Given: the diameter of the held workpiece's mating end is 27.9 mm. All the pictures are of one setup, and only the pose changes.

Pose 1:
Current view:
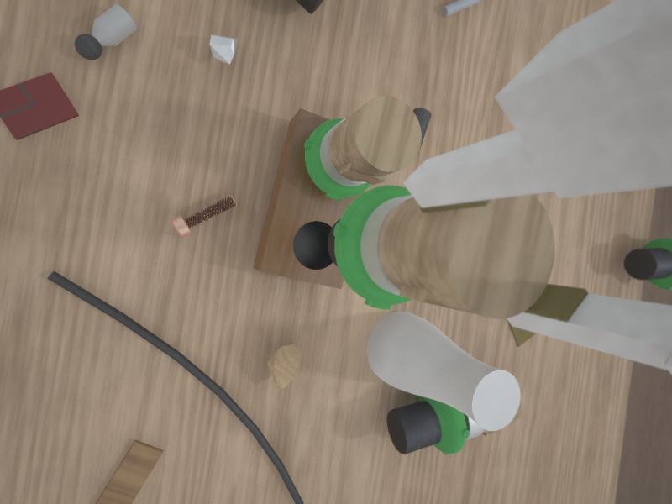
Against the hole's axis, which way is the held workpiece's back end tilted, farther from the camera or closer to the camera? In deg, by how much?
0.1 degrees farther
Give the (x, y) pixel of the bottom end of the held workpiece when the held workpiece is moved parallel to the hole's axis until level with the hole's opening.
[320, 242]
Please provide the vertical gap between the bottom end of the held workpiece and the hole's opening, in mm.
53.3

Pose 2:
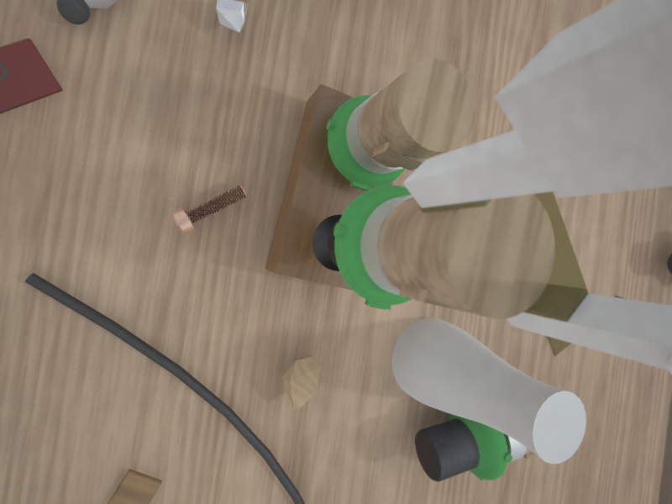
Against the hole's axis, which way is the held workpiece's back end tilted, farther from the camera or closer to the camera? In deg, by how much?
0.0 degrees
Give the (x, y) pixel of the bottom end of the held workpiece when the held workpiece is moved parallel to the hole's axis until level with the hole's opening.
[339, 243]
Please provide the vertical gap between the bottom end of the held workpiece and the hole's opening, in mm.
20.0

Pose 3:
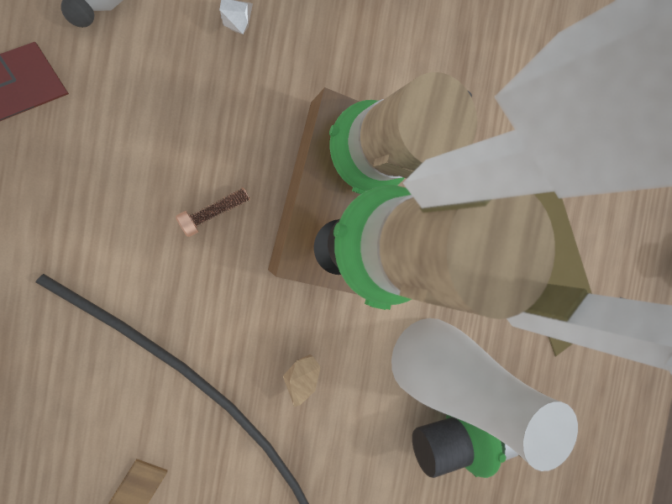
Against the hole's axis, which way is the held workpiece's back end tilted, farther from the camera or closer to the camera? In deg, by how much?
0.8 degrees farther
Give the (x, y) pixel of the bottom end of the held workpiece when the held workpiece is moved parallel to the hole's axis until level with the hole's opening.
[339, 240]
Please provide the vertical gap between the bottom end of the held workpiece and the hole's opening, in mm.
21.6

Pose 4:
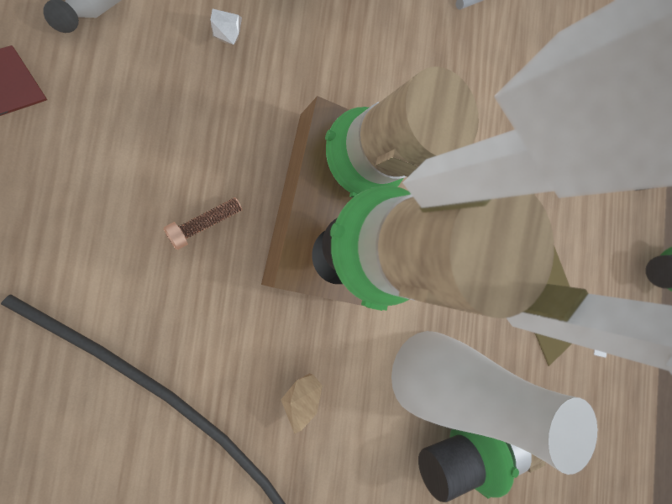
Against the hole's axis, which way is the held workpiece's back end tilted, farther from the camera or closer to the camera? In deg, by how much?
1.9 degrees closer
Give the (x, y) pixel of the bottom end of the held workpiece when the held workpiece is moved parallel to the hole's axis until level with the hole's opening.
[335, 245]
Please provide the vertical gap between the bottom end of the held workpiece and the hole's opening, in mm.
15.9

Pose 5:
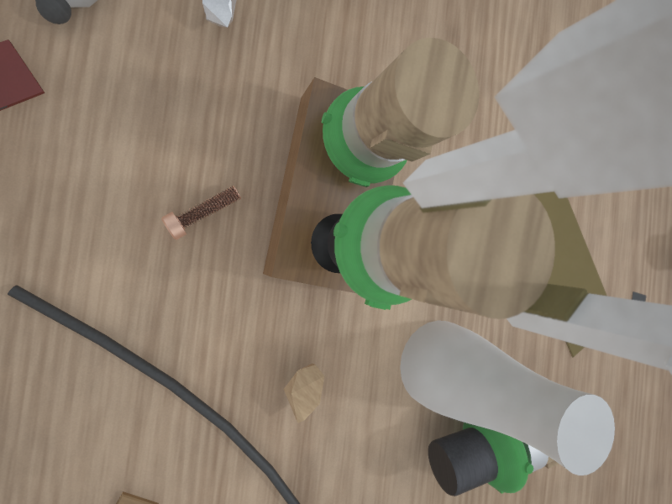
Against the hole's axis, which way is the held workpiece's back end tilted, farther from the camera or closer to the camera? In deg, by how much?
0.7 degrees farther
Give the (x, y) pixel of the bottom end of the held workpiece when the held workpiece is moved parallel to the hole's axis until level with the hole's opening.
[347, 244]
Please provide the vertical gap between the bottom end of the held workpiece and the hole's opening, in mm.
9.9
